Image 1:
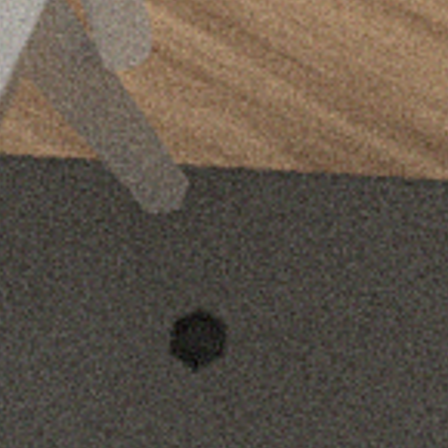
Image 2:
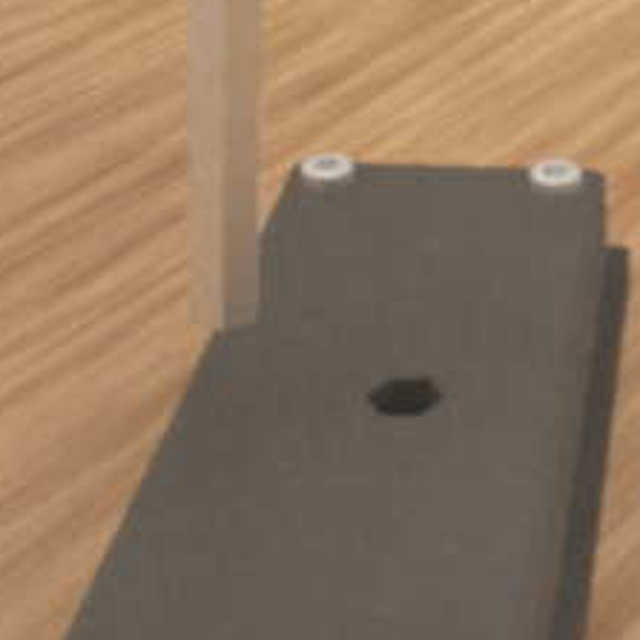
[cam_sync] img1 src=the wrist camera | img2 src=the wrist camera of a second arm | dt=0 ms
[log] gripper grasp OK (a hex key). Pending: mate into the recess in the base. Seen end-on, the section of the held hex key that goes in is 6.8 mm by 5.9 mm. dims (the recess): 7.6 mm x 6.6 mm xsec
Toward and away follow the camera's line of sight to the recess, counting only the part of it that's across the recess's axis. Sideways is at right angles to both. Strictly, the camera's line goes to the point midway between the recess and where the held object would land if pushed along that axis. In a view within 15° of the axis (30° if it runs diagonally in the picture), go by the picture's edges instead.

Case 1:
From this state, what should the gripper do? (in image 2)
Swing the hex key's back end 7 degrees to the left, pivoting on its tip. Twist it 19 degrees anticlockwise, as seen from its back end. Shift the hex key 16 mm to the right and 1 mm further from the camera. Then guide it straight in.
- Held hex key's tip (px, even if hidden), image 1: (161,187)
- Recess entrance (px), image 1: (197,338)
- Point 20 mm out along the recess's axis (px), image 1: (179,300)
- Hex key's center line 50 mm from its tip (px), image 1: (89,94)
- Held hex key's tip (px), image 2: (224,314)
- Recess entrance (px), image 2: (404,394)
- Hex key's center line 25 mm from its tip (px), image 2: (226,65)
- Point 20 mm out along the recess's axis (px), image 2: (390,212)
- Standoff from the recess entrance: 11 mm
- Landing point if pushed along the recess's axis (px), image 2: (237,416)
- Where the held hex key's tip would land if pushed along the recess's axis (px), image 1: (173,214)
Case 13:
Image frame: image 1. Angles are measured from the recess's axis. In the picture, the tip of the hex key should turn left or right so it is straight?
left
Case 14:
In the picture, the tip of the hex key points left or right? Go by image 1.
right
